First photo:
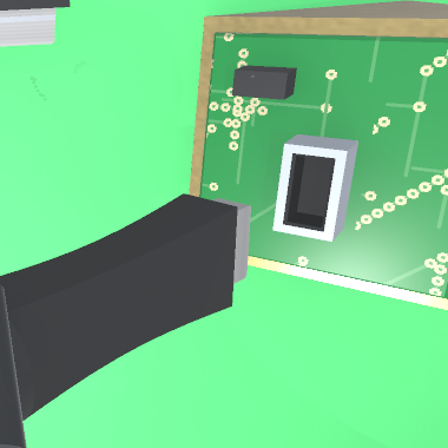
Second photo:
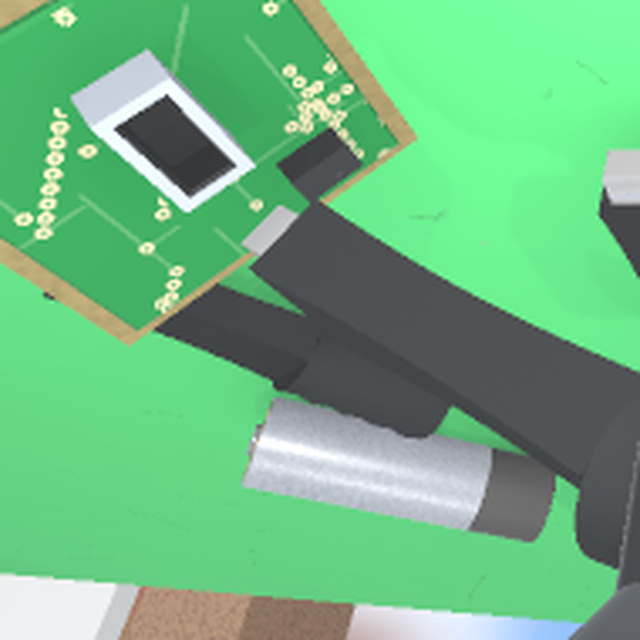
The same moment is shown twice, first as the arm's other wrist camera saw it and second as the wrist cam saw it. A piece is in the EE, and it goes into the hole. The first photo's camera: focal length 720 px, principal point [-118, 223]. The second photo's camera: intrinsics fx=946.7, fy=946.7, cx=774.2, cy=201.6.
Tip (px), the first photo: [234, 236]
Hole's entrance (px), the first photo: [308, 192]
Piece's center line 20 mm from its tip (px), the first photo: [142, 281]
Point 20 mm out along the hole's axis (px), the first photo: [268, 229]
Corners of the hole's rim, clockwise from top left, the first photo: [295, 156], [331, 160], [321, 228], [286, 222]
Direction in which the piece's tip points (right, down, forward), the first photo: [0.84, -0.29, 0.45]
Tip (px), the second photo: [294, 254]
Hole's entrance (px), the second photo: [178, 148]
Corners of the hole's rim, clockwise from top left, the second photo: [119, 129], [165, 99], [232, 165], [191, 193]
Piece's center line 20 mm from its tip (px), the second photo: [422, 329]
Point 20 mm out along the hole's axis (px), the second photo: [246, 243]
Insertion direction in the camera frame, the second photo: [-0.68, -0.53, 0.51]
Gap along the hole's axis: 25.5 mm
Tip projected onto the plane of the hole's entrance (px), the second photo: [202, 132]
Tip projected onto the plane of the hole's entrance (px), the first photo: [288, 189]
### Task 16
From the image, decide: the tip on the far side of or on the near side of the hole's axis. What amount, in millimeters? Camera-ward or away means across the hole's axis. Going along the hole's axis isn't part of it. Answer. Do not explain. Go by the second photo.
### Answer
0.4 mm to the near side
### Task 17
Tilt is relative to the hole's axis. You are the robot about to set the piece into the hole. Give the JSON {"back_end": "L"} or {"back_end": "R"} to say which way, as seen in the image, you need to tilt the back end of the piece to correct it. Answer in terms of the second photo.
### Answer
{"back_end": "L"}
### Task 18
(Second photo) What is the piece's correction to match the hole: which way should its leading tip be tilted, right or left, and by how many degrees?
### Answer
Right, 14 degrees
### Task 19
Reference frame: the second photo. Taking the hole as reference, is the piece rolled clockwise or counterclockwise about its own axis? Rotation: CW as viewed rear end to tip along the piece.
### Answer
Counterclockwise
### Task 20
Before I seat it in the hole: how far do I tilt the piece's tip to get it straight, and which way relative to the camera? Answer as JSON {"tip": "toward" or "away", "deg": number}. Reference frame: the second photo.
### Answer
{"tip": "toward", "deg": 5}
